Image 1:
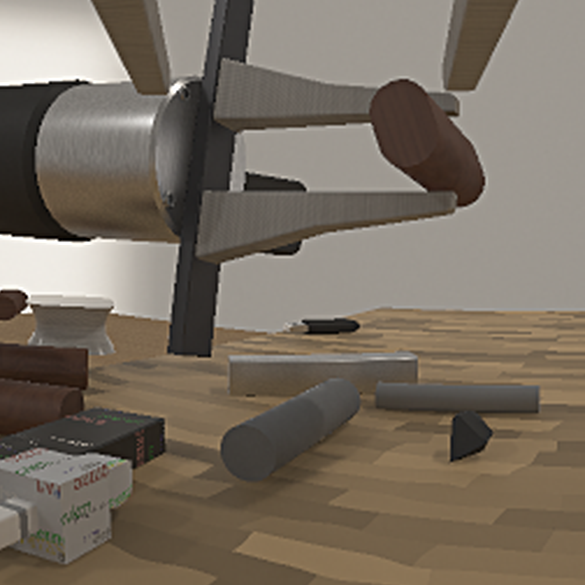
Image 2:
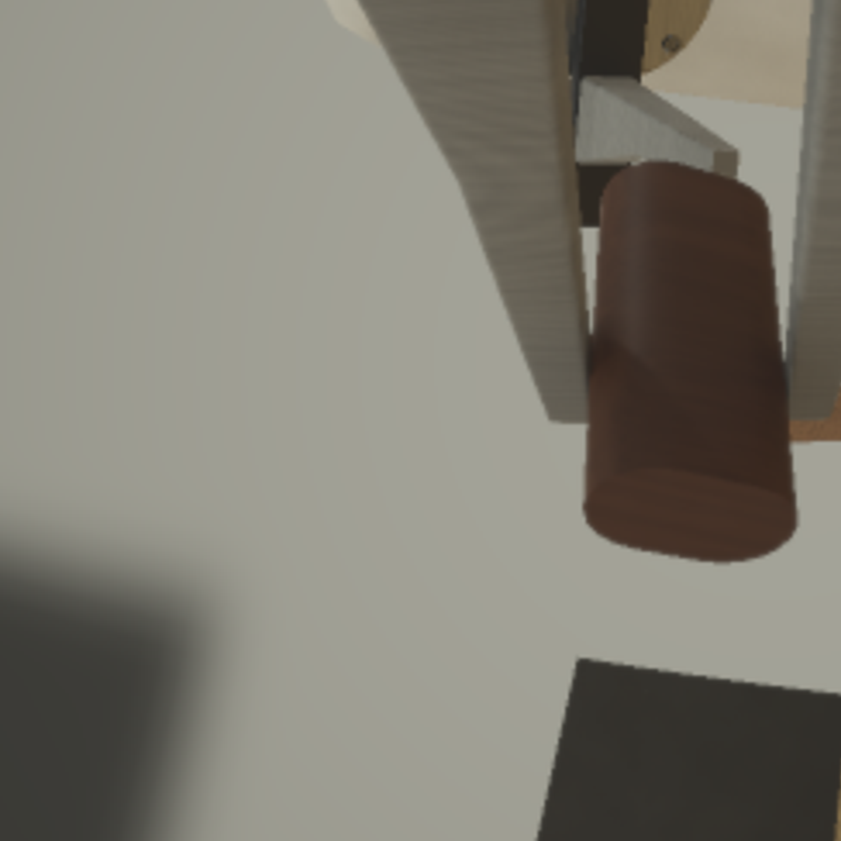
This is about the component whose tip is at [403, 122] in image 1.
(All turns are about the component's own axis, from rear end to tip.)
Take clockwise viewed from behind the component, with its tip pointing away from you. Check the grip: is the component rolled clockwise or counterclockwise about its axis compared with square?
clockwise
